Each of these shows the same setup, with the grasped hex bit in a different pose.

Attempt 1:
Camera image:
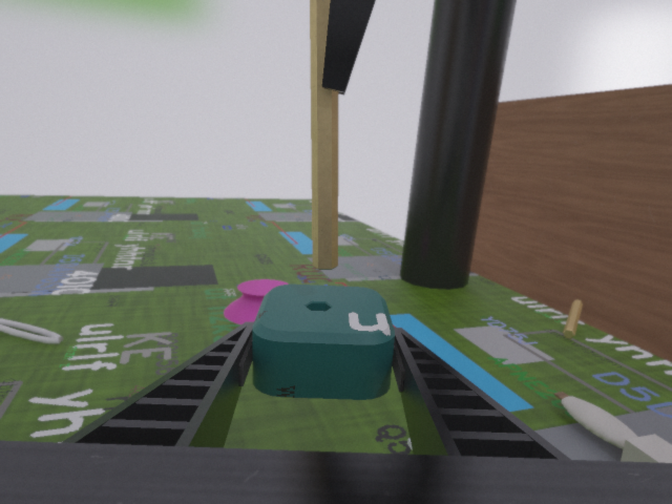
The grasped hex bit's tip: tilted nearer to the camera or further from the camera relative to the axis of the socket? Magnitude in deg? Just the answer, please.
Nearer, 0.5°
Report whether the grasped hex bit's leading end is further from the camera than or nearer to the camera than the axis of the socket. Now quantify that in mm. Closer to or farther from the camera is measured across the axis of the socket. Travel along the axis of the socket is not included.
Nearer, 0.2 mm
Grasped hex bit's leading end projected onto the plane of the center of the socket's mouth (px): (323, 306)

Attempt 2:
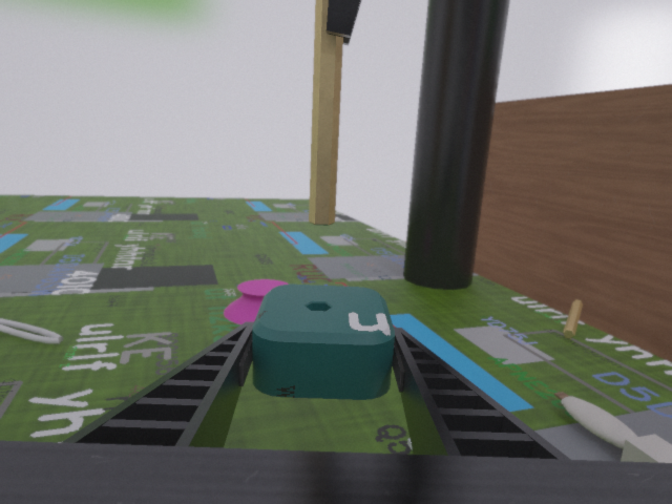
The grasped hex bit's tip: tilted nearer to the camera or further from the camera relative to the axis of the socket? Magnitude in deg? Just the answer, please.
0.0°
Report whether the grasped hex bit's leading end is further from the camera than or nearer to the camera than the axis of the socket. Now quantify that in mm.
0.0 mm
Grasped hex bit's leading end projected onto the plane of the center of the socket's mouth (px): (318, 305)

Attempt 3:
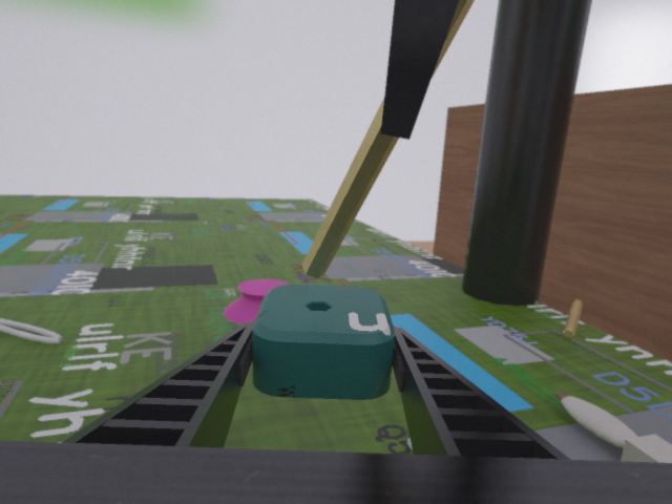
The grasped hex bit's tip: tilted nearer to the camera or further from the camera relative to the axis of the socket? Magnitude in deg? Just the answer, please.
Further, 26.2°
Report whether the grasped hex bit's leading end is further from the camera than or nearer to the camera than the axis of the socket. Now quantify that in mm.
Further, 2.0 mm
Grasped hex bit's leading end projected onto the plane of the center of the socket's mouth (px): (311, 302)

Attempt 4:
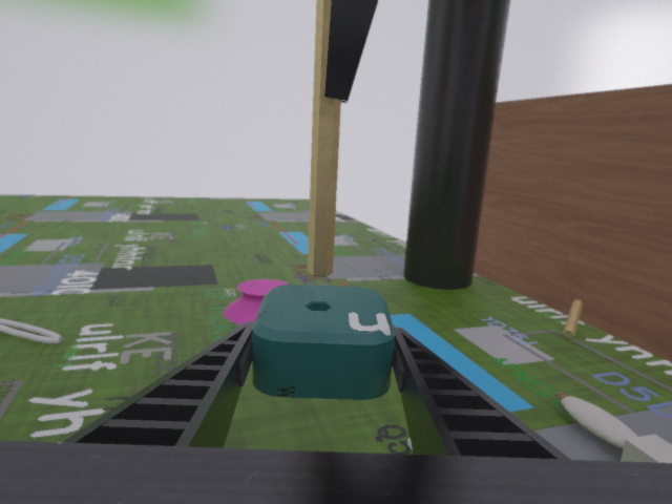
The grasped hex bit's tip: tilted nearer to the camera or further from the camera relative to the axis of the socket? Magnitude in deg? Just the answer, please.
Further, 0.1°
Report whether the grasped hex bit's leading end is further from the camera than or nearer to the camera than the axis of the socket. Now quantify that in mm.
Nearer, 0.1 mm
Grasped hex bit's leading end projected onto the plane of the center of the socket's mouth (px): (318, 306)

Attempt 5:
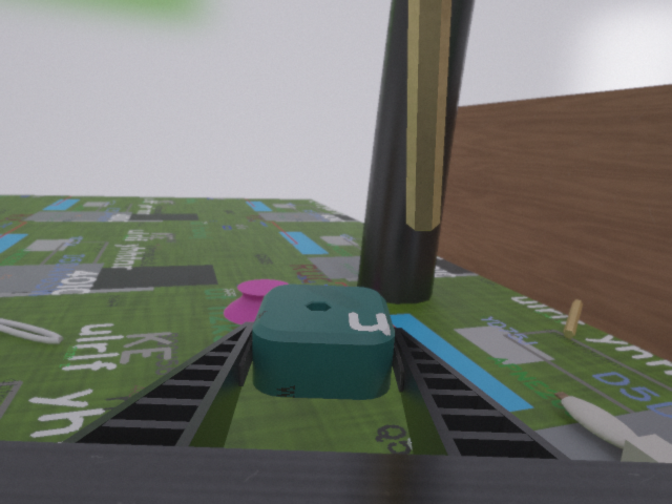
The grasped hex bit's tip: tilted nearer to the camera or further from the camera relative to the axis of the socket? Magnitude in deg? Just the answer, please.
Further, 16.3°
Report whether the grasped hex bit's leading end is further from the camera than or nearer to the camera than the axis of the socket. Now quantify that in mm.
Nearer, 21.8 mm
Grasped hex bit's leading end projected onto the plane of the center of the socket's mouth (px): (410, 351)

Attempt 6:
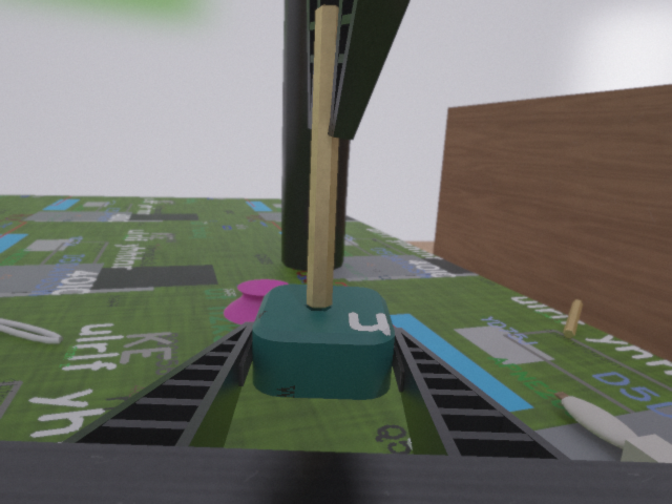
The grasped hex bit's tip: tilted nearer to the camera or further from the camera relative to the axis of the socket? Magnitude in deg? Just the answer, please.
Nearer, 7.6°
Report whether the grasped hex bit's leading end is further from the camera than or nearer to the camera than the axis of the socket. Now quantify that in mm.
Nearer, 3.1 mm
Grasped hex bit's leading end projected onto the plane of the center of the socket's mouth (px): (319, 310)

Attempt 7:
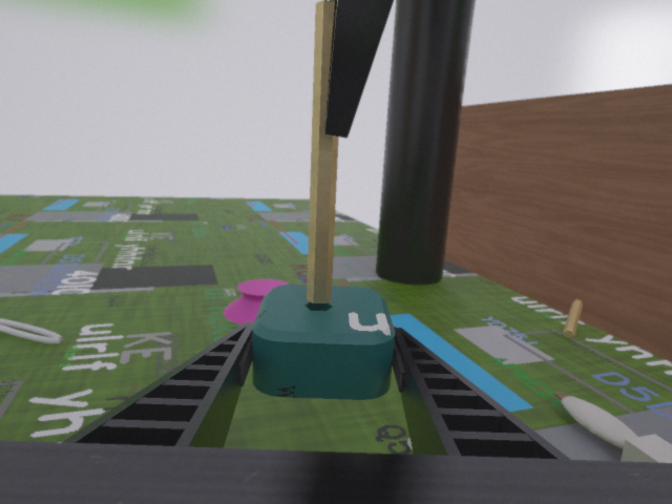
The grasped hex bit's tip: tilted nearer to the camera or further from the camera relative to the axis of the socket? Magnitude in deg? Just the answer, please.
0.0°
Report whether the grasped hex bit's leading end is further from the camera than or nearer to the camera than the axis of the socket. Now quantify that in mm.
Further, 1.3 mm
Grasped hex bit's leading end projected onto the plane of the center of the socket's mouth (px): (318, 304)
